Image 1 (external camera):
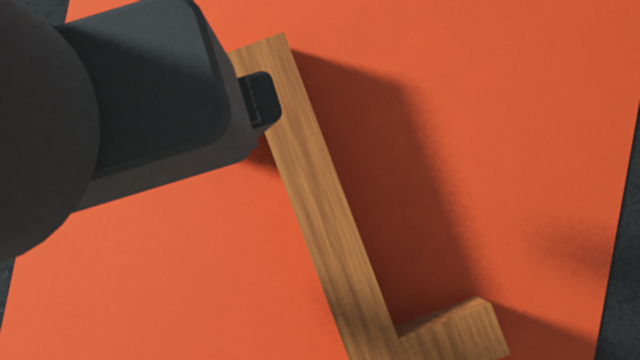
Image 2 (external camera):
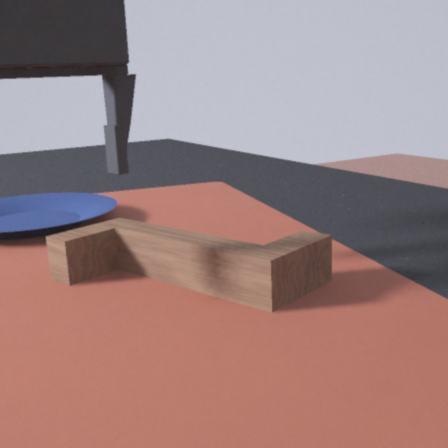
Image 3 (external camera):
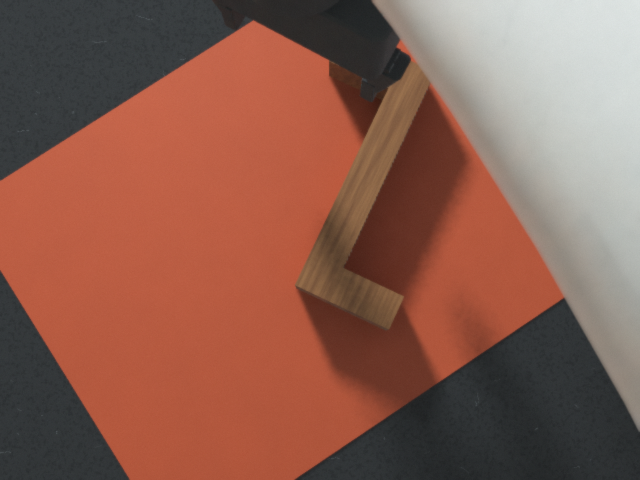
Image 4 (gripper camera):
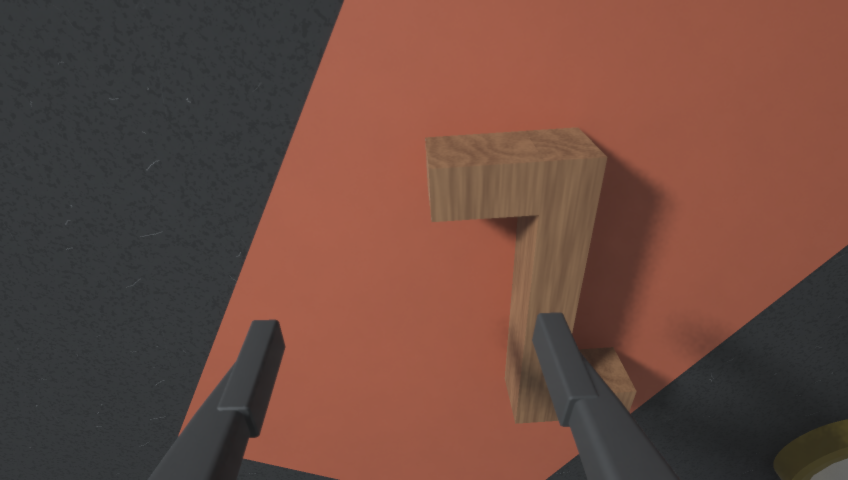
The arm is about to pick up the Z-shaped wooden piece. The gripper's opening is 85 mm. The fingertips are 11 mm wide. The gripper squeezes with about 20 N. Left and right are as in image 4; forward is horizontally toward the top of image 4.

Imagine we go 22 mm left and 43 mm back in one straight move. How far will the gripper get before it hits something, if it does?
All the way
